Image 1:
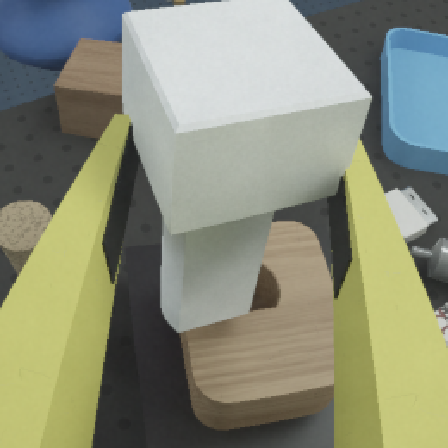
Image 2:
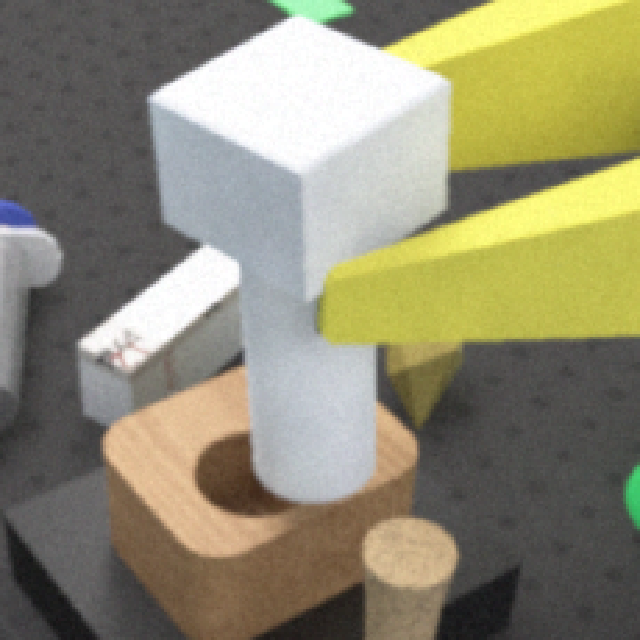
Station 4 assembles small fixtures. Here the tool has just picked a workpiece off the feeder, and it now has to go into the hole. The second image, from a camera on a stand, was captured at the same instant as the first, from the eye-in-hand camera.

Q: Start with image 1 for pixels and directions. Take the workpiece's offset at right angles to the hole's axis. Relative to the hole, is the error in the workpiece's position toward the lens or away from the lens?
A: Toward the lens

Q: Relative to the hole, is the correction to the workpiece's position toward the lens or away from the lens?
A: Away from the lens

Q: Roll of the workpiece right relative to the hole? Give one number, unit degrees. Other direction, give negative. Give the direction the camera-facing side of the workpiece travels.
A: 10.4

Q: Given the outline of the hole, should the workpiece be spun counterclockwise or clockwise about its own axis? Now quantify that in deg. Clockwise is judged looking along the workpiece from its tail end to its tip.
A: Clockwise, 10.4°

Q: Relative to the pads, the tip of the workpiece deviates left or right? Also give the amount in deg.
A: Left, 3.5°

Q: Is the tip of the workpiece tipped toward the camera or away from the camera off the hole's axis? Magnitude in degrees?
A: Toward, 3.7°

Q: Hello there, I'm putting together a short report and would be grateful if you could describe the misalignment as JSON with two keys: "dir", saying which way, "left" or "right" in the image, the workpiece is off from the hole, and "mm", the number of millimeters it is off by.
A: {"dir": "left", "mm": 11}

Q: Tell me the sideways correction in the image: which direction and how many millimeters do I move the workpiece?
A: Right, 11 mm
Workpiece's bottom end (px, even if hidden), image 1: (205, 303)
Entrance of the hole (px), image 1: (237, 290)
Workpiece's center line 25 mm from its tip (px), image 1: (211, 261)
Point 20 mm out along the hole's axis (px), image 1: (242, 262)
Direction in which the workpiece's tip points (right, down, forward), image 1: [-0.10, 0.77, 0.63]
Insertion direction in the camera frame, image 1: [-0.06, 0.73, 0.68]
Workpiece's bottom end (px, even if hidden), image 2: (315, 461)
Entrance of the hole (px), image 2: (254, 472)
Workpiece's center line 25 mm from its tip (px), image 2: (311, 383)
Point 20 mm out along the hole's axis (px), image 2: (255, 413)
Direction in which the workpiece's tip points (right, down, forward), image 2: [0.06, 0.70, 0.71]
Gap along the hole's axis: 10 mm
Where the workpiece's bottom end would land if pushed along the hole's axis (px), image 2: (313, 491)
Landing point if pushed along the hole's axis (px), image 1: (204, 316)
